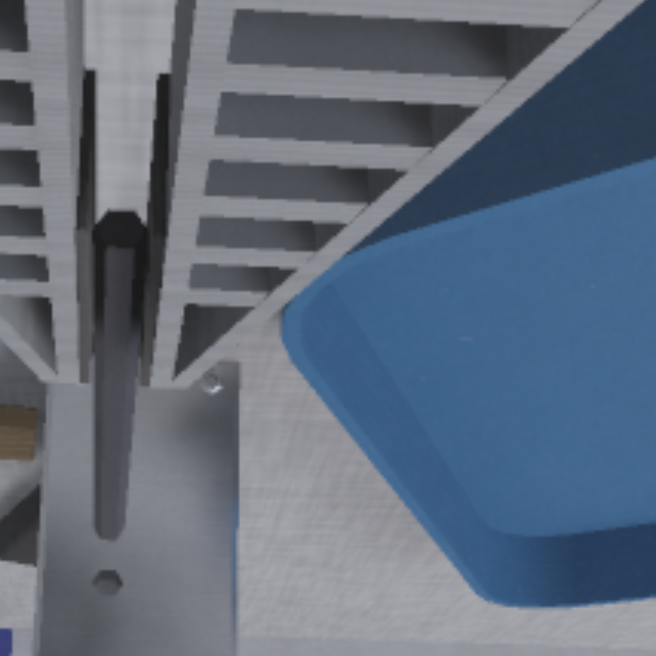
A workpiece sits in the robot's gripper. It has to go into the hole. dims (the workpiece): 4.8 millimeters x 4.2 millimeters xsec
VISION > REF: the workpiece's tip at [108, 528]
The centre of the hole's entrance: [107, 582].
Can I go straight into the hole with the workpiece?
Yes. It's lined up and straight, so slide it straight in.

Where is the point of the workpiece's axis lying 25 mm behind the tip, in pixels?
[111, 457]

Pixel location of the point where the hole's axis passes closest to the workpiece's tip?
[109, 529]

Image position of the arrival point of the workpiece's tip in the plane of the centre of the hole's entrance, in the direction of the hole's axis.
[106, 581]

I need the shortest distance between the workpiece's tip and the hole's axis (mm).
0.3
